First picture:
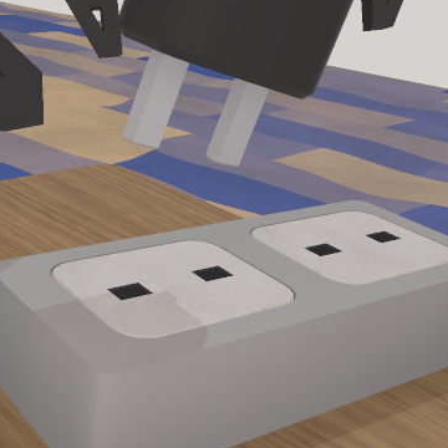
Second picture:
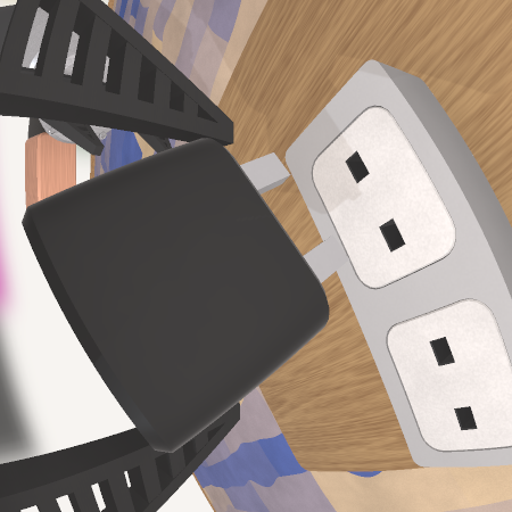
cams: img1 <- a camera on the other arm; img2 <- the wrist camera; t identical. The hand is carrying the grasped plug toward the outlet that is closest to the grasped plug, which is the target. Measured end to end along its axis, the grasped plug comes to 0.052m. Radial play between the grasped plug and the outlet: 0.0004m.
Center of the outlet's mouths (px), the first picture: (172, 282)
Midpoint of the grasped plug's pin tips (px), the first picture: (182, 153)
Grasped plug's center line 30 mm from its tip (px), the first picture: (237, 4)
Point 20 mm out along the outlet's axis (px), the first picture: (183, 193)
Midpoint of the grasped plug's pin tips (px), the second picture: (308, 207)
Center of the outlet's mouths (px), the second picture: (374, 200)
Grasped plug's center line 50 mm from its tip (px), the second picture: (91, 334)
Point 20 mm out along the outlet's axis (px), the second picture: (326, 207)
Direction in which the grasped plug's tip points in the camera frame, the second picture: [0.70, -0.42, 0.57]
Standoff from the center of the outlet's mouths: 28 mm
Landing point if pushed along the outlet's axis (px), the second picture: (380, 197)
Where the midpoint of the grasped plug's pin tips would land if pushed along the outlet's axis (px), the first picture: (167, 277)

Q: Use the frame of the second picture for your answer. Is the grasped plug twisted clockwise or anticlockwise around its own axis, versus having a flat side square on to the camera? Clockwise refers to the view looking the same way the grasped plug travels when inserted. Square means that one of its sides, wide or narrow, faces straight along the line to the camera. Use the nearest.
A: Anticlockwise

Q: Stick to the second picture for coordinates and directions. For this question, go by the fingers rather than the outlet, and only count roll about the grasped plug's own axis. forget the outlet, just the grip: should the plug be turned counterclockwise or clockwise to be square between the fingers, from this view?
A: clockwise

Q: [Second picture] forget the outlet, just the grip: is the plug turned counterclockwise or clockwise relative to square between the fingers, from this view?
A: counterclockwise

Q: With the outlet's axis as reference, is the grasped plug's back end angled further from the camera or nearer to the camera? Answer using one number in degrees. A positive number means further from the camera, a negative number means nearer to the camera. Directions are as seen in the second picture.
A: -3

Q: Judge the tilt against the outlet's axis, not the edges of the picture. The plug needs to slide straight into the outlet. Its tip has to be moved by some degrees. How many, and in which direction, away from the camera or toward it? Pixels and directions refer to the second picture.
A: 3 degrees, toward the camera.

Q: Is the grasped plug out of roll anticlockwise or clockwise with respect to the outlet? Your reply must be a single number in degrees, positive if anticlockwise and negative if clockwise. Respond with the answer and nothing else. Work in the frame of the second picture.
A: -1

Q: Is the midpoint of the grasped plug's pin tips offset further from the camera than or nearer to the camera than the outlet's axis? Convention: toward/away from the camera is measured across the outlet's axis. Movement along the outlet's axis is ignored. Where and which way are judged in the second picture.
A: Nearer

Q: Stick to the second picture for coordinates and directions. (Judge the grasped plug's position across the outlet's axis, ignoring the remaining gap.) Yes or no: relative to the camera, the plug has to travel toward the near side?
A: No

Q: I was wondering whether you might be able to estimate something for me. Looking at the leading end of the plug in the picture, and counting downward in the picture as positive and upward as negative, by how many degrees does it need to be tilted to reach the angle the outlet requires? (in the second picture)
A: +15°

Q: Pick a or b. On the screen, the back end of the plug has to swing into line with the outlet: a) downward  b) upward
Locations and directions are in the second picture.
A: b
